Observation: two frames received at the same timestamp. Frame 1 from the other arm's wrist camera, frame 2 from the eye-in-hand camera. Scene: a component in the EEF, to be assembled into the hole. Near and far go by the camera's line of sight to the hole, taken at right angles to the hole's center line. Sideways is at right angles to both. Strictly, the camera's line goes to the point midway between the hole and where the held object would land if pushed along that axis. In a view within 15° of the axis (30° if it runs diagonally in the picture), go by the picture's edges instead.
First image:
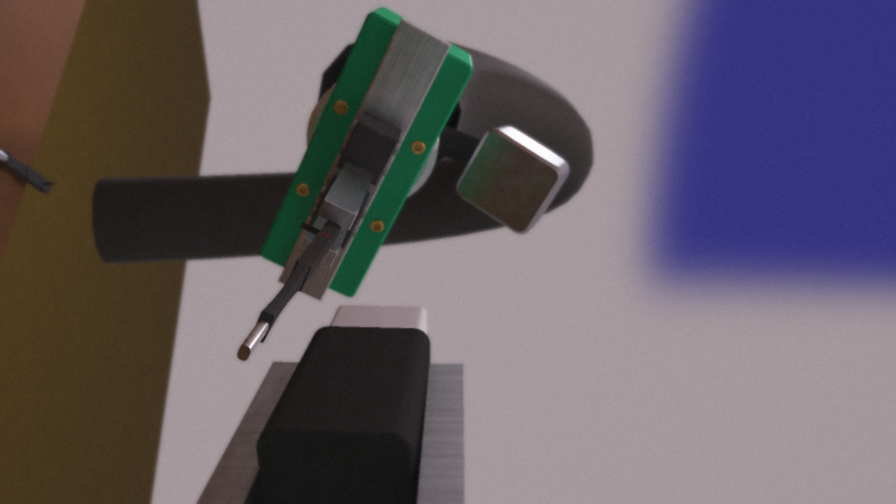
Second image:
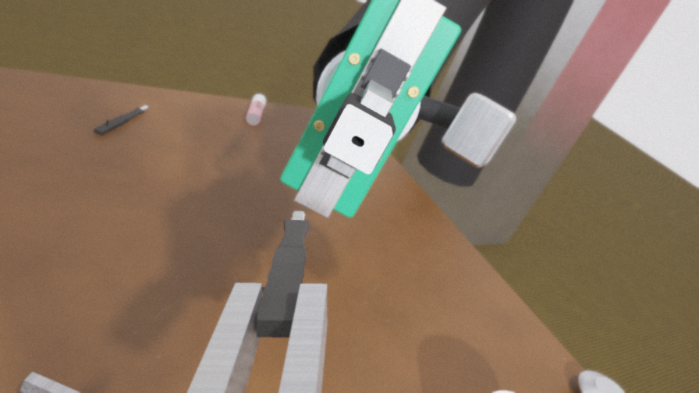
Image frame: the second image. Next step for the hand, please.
Tilt the component's tail end 5° left, pivoting on its tip. Twist it 26° clockwise, as seen from its tail end. Move the component 18.1 mm right and 21.9 mm up in the image. Then guide it straight in.

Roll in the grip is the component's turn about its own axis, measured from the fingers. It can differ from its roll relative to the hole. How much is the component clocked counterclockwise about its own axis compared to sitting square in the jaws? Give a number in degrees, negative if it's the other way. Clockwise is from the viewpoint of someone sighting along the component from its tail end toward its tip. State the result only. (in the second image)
-2
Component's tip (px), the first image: x=243, y=353
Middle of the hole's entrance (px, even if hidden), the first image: x=383, y=349
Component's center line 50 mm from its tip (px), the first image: x=318, y=249
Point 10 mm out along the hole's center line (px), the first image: x=390, y=324
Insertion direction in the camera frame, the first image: [-0.05, 0.34, -0.94]
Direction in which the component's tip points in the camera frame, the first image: [-0.10, 0.40, -0.91]
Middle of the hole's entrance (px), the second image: x=358, y=141
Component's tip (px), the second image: x=298, y=214
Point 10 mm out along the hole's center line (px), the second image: x=356, y=147
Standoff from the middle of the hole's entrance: 7.5 mm
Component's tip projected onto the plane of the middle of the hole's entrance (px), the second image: x=302, y=207
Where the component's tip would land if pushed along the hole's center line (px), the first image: x=229, y=373
